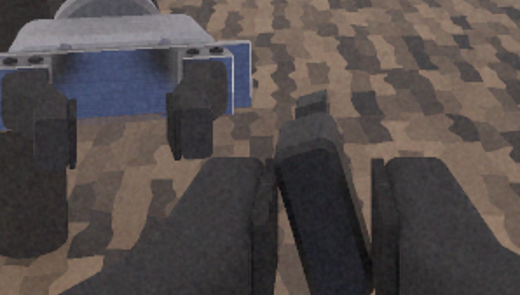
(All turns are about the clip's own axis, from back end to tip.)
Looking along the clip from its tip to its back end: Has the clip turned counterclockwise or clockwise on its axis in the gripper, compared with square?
clockwise

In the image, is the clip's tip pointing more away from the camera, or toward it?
away
